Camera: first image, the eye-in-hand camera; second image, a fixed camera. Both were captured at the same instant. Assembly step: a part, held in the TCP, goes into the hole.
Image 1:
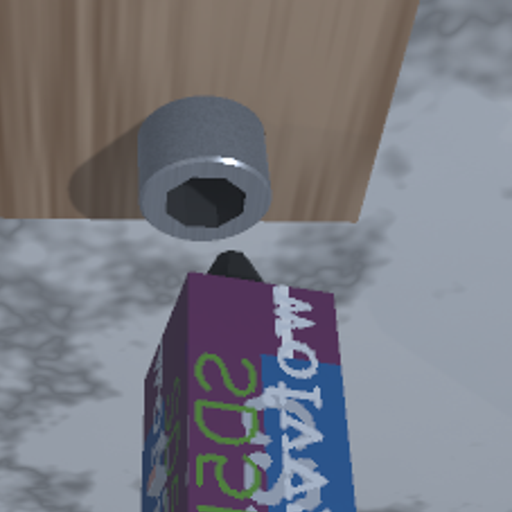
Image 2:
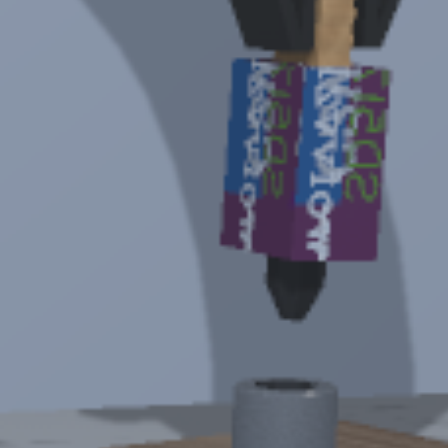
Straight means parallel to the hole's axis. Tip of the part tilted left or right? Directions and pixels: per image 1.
Right
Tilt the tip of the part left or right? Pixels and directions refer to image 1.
Left
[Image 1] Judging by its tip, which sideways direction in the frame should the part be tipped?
Left
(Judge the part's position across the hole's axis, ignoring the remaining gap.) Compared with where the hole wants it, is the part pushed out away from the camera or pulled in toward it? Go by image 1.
Pulled in
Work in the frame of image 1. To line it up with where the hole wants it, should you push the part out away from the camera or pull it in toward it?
Push out
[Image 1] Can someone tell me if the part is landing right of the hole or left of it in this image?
It's landing right of it.
